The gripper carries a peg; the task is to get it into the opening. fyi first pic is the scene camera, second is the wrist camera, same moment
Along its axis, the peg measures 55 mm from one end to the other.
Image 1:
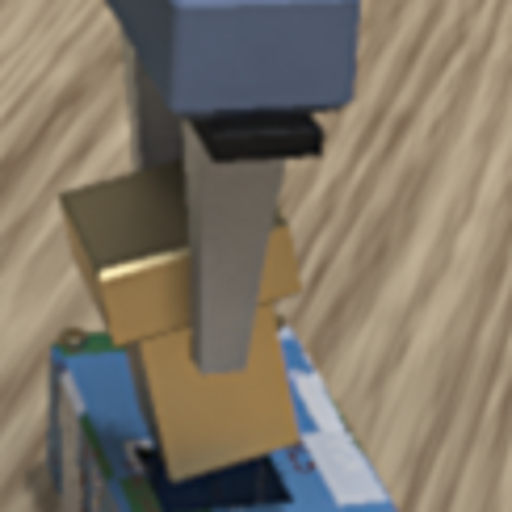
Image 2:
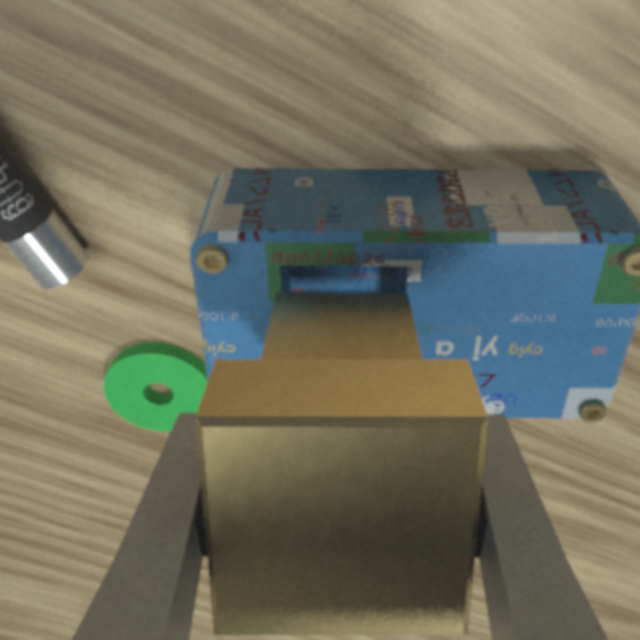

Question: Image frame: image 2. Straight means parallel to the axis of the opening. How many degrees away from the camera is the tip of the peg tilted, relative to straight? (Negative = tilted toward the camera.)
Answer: 13.5°

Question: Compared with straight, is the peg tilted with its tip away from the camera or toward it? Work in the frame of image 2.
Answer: It's tilted with its tip away from the camera.

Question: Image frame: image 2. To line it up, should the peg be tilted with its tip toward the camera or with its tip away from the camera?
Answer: Tilt it 13.5° with its tip toward the camera.

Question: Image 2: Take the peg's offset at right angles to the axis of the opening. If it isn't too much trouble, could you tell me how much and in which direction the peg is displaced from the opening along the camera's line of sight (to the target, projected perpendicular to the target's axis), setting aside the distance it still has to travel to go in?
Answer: 1 mm away from the camera

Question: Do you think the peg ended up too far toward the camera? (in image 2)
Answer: No

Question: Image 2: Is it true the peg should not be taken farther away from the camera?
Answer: Yes
